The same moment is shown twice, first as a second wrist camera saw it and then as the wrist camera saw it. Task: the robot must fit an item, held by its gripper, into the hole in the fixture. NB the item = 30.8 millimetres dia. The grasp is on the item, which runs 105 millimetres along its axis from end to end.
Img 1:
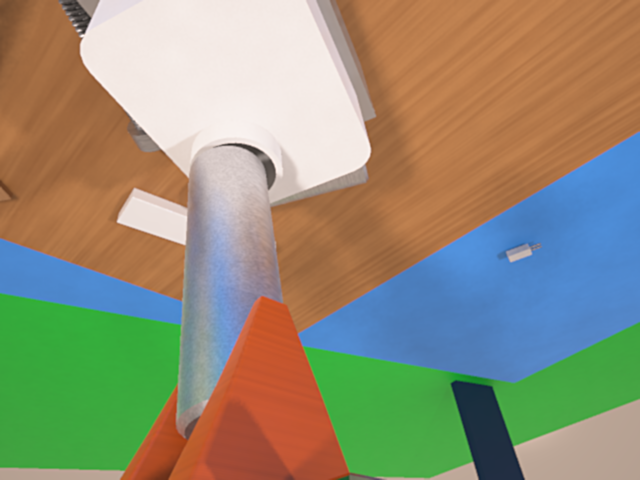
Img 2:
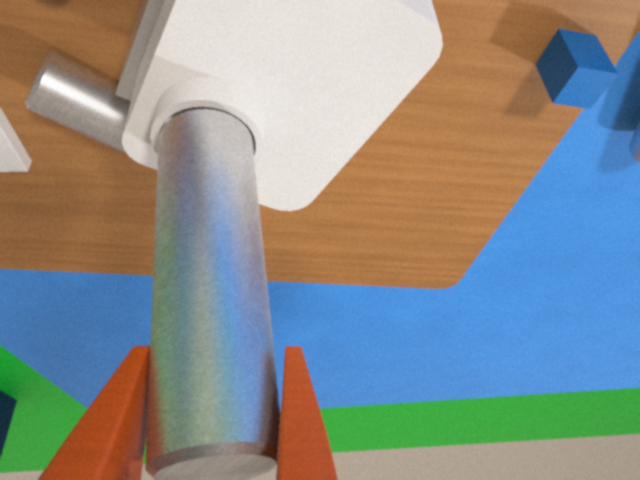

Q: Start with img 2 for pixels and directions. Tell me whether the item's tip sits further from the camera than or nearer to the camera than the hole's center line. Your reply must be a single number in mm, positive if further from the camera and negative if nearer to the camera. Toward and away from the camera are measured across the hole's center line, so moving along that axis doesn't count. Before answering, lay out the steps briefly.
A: Img 2: tip at x=206, y=141, hole at x=208, y=144
Img 1: tip at x=228, y=174, hole at x=237, y=174
Let g be the gap along the axis, d the offset away from img 2's camera, and s the offset to the right in img 2
s ≈ -0.8 mm
In img 2 it looks -0.9 mm out along the axis: 0.7 g + 0.71 d = -0.9
In img 1 it looks -3.6 mm across the axis (right is positive): 0.75 d + 0.66 s = -3.6
Solving: g = 2.9 mm, d = -4.1 mm
Answer: -4.1

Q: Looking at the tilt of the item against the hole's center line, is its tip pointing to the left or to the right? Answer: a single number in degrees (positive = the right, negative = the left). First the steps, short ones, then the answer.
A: Tip at x=206, y=141
50 mm back along its center line: x=210, y=265
If it were straight, that would be at x=192, y=266
The difference has a component of 17.8 px to the right
At about 3.62 px/mm, that's 17.8 / 3.62 = 4.9 mm
Its back end leans asin(4.9 / 50) = 6° that way, so its tip points to the left
Answer: -6

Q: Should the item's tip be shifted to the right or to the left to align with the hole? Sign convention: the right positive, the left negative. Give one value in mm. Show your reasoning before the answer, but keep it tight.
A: Tip at x=206, y=141, hole at x=208, y=144
Gap along the axis ≈ 2.9 mm
Pushed straight in, it lands at x=206, y=135
Its miss has a component of 2.3 px to the left
Scale that way ≈ 2.99 px/mm
Offset = 2.3 / 2.99 = 0.8 mm
Answer: 0.8
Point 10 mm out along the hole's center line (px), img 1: x=236, y=190
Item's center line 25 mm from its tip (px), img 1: x=229, y=215
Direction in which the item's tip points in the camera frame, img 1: [-0.16, -0.71, 0.68]
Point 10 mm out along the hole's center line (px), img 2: x=205, y=165
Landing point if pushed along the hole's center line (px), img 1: x=228, y=169

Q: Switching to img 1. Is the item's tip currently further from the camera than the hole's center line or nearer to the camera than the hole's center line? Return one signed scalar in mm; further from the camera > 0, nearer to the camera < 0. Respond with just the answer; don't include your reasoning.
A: -2.1
